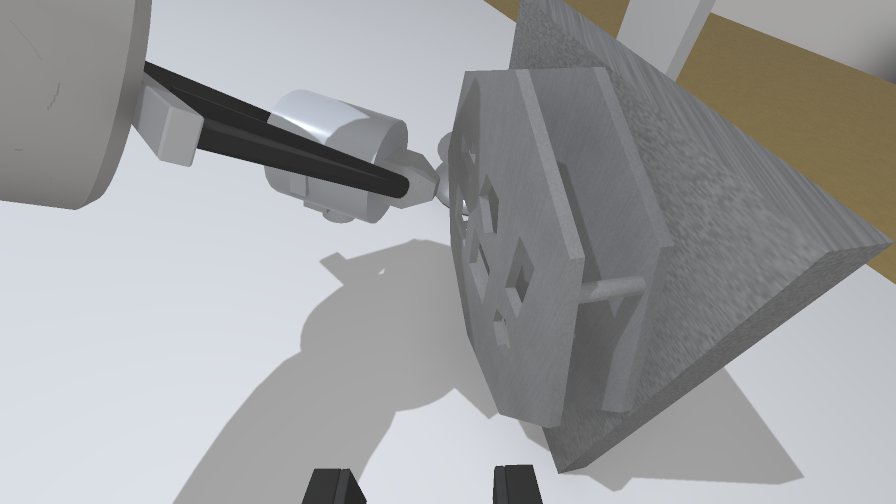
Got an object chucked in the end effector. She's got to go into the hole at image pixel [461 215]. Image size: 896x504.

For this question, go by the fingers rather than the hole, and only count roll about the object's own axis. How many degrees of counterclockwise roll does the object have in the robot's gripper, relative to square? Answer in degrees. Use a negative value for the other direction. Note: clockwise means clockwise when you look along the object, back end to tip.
-14
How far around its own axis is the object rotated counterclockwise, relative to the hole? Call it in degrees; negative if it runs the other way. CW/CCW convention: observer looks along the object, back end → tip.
13
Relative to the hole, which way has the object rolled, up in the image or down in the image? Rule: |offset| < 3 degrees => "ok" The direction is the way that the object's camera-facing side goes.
Up
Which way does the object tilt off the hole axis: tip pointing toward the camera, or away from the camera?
Toward
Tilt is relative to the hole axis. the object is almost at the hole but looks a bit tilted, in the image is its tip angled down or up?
its tip is angled down.
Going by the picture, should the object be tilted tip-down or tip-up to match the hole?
tip-up
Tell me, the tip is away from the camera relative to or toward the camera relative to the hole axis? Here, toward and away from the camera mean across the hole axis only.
Toward
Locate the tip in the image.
(436, 189)
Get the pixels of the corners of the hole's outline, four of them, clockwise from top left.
(458, 185), (468, 213), (464, 244), (455, 216)
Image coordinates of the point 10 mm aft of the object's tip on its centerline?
(415, 182)
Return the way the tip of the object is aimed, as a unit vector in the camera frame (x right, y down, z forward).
[0.94, 0.32, -0.07]
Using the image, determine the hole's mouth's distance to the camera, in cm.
18.7 cm
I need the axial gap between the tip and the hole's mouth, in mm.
13.4 mm
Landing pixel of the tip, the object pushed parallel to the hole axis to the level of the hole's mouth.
(464, 186)
